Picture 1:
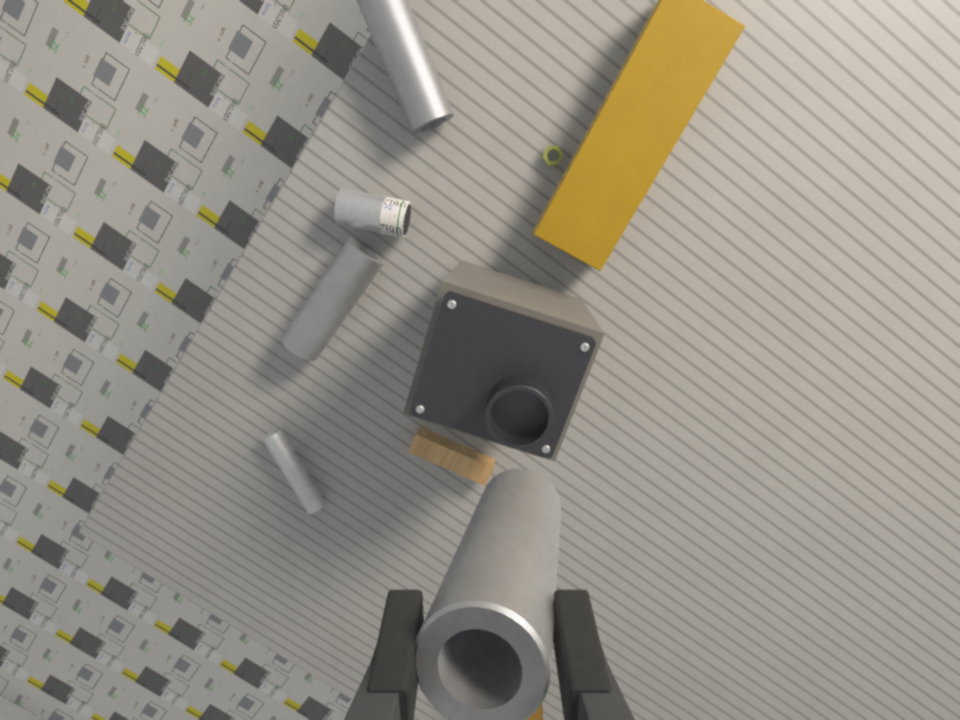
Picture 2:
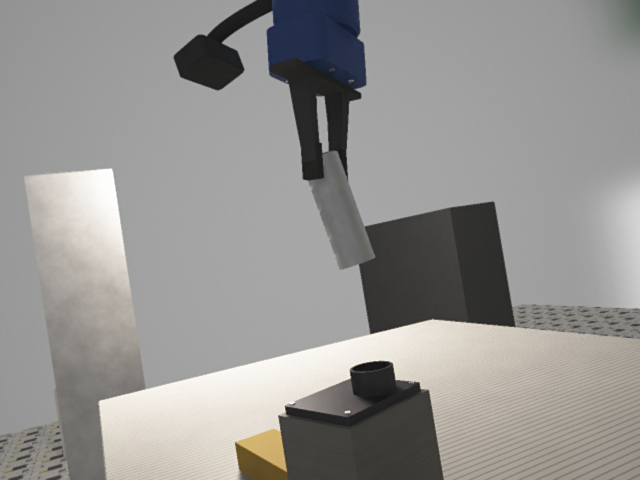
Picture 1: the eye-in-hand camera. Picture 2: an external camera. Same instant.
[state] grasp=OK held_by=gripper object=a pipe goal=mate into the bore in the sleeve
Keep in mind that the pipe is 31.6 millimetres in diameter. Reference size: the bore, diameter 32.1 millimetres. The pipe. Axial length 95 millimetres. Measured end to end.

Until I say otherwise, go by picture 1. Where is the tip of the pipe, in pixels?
(520, 507)
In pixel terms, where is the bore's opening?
(518, 418)
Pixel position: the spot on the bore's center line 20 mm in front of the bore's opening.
(519, 432)
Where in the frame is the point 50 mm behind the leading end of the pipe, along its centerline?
(504, 570)
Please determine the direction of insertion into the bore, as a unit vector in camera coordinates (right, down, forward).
[0.06, -0.27, 0.96]
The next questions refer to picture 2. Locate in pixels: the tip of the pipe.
(357, 263)
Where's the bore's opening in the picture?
(371, 366)
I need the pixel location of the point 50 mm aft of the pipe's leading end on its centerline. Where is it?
(337, 207)
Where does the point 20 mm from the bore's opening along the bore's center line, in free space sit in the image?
(367, 342)
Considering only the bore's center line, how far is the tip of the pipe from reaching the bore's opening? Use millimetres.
87 mm
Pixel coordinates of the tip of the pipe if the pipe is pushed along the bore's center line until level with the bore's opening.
(374, 366)
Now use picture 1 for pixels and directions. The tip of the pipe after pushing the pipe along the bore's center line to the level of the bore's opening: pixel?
(519, 422)
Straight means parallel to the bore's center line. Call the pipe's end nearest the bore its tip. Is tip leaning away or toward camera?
away
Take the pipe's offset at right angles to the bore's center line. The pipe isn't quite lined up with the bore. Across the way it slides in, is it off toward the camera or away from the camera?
away
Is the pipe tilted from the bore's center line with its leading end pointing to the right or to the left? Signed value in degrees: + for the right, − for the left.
6
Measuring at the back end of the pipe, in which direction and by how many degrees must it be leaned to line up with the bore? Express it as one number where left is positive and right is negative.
-6°
